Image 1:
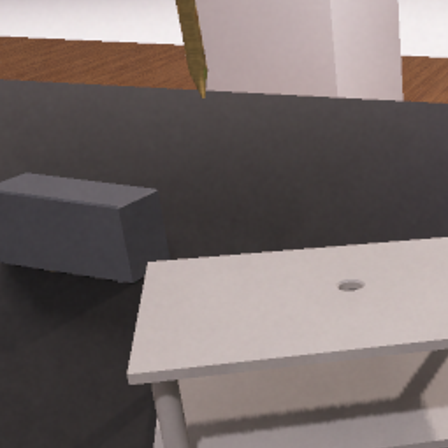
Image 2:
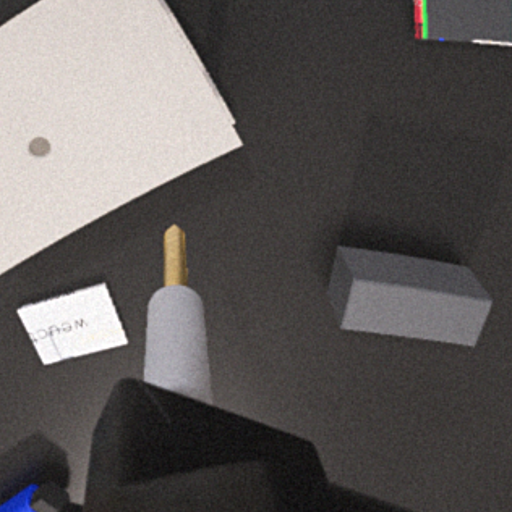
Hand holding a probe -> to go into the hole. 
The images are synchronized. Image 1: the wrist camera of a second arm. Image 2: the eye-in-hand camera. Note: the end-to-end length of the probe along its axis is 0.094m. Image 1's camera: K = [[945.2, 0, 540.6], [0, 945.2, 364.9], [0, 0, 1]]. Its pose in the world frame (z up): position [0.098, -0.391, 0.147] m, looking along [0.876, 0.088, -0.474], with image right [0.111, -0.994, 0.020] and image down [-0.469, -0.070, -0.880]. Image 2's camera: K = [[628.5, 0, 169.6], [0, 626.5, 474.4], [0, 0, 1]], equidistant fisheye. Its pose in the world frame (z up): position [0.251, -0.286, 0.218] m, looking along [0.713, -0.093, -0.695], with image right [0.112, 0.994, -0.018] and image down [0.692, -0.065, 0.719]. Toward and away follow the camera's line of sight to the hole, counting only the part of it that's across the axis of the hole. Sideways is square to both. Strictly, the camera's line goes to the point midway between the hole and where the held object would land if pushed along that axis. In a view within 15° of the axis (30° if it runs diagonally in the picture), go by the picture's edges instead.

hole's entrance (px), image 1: (350, 284)
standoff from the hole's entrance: 0.0381 m
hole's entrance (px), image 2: (39, 147)
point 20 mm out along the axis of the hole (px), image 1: (343, 200)
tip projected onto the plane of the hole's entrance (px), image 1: (226, 257)
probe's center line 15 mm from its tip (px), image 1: (190, 28)
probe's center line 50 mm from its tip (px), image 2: (176, 356)
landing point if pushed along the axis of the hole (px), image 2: (176, 169)

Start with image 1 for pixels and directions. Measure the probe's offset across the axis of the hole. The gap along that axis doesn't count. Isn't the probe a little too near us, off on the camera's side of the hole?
No

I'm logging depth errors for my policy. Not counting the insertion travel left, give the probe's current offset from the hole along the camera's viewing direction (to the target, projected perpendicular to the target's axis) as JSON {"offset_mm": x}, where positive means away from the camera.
{"offset_mm": 23.1}
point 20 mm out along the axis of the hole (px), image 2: (22, 171)
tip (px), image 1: (203, 98)
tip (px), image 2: (174, 226)
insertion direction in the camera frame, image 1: [-0.02, 0.88, 0.47]
